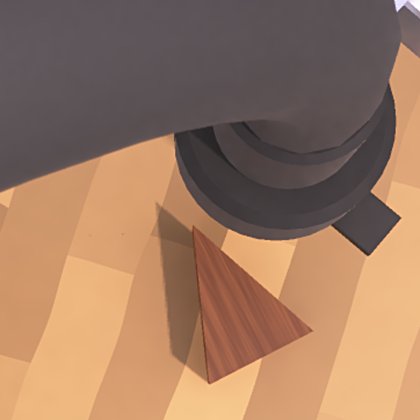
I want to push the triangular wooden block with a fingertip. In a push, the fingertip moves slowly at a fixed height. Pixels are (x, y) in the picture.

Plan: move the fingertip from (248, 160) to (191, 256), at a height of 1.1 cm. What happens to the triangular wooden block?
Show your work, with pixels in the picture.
In the picture, it goes mostly down.
The center of mass is at (236, 314).
The push's line passes left of the center of mass.
Pushing down, left of the center of mass, turns it counterclockwise.
Answer: It slides, and turns counterclockwise by about 20° (seen from above).
